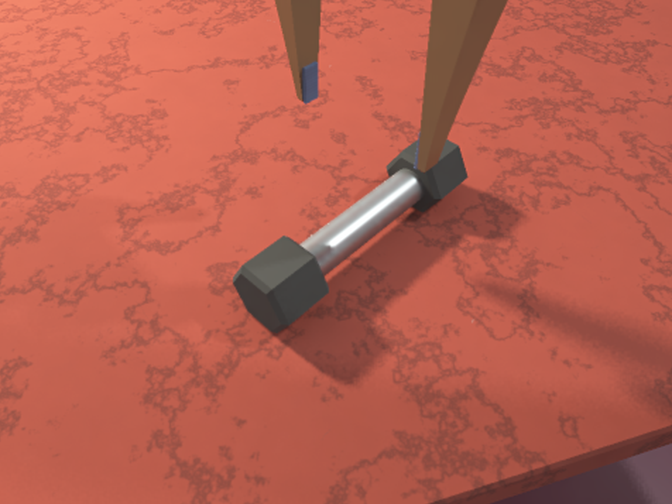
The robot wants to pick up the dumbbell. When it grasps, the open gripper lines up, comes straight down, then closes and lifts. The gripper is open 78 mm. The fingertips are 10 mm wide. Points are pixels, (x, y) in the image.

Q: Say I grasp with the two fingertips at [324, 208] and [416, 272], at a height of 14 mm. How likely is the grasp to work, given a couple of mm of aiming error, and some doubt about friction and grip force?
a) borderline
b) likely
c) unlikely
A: b
